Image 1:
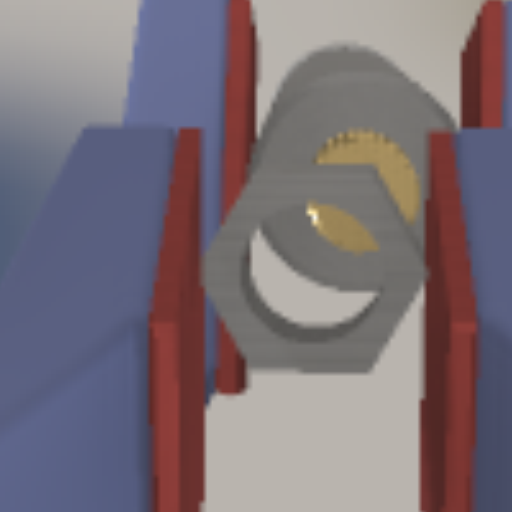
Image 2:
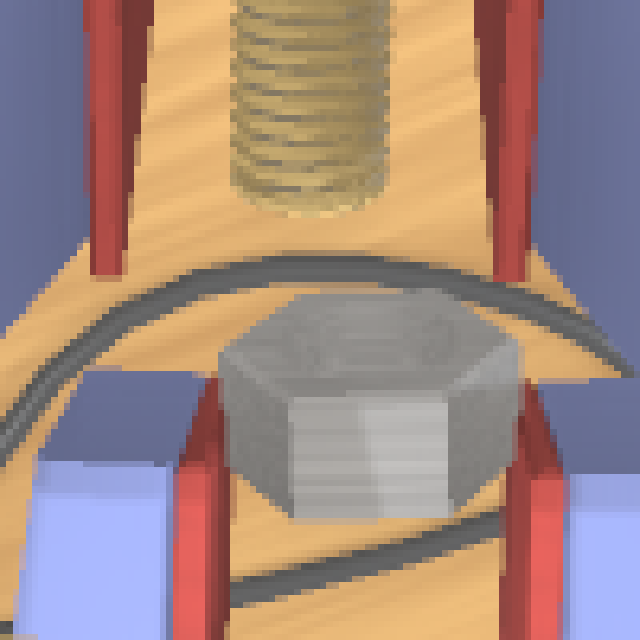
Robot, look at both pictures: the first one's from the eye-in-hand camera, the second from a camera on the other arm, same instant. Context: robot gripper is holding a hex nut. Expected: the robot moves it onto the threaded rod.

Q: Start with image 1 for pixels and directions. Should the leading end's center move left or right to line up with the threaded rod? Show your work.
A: Leading end at (317, 259), threaded rod at (364, 196)
Gap along the axis ≈ 5.2 mm
Pushed straight on, it lands at (317, 248)
Its miss has a component of 46.5 px left
Scale that way ≈ 19.47 px/mm
Offset = 46.5 / 19.47 = 2.4 mm
Final answer: Right

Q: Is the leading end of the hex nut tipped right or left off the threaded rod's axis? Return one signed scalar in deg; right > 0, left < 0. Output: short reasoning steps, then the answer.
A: Leading end at (317, 259)
10 mm back along its center line: (304, 288)
If it were straight, that would be at (317, 282)
The difference has a component of 12.9 px left
At about 22.17 px/mm, that's 12.9 / 22.17 = 0.6 mm
Its back end leans asin(0.6 / 10) = 3° that way, so its leading end points right
Final answer: 3

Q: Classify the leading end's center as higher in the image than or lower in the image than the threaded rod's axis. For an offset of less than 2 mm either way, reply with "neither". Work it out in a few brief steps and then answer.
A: Leading end at (317, 259), threaded rod at (364, 196)
Gap along the axis ≈ 5.2 mm
Pushed straight on, it lands at (317, 248)
Its miss has a component of 51.7 px down in the image
Scale that way ≈ 19.19 px/mm
Offset = 51.7 / 19.19 = 2.7 mm
Final answer: Lower

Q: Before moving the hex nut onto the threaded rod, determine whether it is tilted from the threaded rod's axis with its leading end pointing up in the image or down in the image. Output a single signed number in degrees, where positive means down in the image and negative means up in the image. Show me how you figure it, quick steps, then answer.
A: Leading end at (317, 259)
10 mm back along its center line: (304, 288)
If it were straight, that would be at (317, 282)
The difference has a component of 5.9 px down in the image
At about 21.75 px/mm, that's 5.9 / 21.75 = 0.3 mm
Its back end leans asin(0.3 / 10) = 2° that way, so its leading end points up in the image
Final answer: -2
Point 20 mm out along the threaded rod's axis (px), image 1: (373, 233)
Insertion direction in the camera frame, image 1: [0.02, 0.15, 0.99]
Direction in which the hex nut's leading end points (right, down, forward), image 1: [0.07, 0.13, 0.99]
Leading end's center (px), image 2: (369, 341)
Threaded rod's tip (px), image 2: (309, 186)
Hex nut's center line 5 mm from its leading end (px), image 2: (373, 457)
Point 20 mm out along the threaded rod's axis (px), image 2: (298, 629)
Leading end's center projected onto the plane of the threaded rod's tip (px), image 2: (372, 217)

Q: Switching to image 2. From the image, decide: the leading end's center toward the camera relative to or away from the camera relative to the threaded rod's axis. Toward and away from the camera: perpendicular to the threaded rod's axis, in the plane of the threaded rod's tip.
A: Toward

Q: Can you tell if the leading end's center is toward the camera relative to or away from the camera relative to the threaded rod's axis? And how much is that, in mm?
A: 2.7 mm toward

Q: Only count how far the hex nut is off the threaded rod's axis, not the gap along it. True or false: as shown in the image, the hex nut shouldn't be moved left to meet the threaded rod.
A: False
